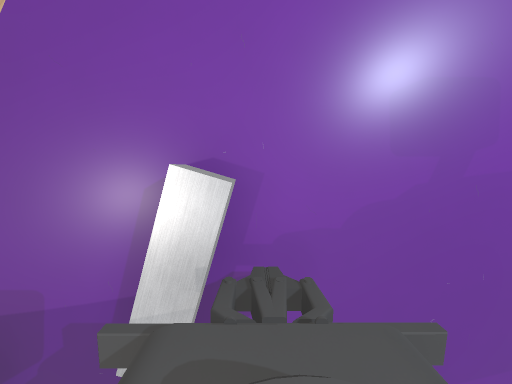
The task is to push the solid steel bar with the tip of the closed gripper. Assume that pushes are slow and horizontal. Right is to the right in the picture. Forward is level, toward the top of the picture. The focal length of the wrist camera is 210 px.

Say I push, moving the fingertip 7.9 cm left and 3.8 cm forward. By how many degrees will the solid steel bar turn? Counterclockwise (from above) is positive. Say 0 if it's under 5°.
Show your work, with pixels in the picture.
The push goes from (265, 276) to (134, 217).
In the picture, it goes mostly left.
The center of mass is at (179, 271).
The push's line passes above the center of mass.
Pushing left, above the center of mass, turns it counterclockwise.
Answer: 50
